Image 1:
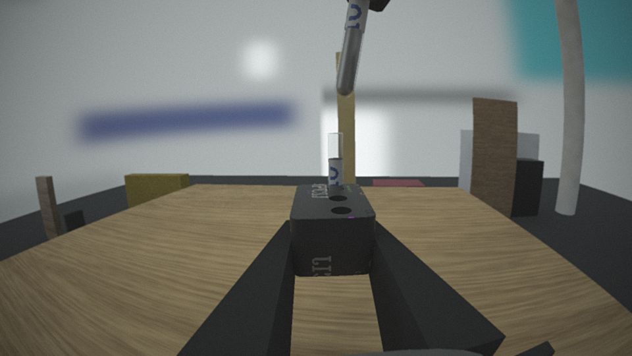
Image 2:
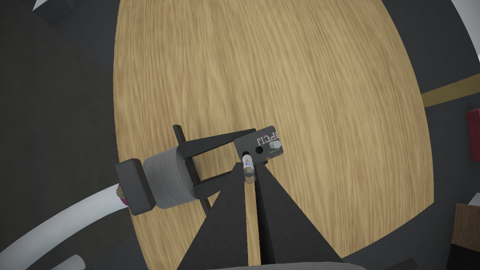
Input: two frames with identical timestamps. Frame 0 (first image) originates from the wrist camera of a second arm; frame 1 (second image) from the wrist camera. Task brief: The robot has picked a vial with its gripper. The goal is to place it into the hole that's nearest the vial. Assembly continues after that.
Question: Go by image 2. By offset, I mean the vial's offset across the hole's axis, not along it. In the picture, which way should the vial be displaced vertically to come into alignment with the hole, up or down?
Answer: Up
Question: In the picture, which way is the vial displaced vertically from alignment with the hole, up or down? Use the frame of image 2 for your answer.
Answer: Down
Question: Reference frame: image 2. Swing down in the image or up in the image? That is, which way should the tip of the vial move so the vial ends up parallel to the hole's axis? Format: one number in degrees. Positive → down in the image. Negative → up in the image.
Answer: 11.7
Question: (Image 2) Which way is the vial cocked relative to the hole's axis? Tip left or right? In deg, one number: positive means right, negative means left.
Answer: 0.3
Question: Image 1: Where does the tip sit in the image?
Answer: (342, 97)
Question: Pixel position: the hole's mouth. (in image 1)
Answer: (341, 210)
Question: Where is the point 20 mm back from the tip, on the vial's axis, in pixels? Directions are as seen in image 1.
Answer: (351, 49)
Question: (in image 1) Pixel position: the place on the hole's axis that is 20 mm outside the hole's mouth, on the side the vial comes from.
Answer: (341, 165)
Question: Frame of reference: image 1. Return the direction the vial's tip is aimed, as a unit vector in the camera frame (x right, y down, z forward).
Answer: [-0.16, 0.94, 0.31]
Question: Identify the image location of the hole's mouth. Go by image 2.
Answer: (245, 155)
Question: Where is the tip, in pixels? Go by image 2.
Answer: (246, 157)
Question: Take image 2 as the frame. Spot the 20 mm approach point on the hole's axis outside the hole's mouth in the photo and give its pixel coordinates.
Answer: (246, 155)
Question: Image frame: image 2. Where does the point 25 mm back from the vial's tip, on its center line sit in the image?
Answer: (247, 165)
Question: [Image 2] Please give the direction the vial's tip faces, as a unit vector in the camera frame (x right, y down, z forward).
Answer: [0.00, -0.13, 0.99]
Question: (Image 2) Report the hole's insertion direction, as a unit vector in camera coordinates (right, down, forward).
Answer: [-0.01, 0.07, 1.00]
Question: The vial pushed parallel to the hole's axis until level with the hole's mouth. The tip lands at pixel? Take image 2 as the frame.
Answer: (245, 156)
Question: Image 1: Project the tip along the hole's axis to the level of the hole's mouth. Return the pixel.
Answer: (343, 211)
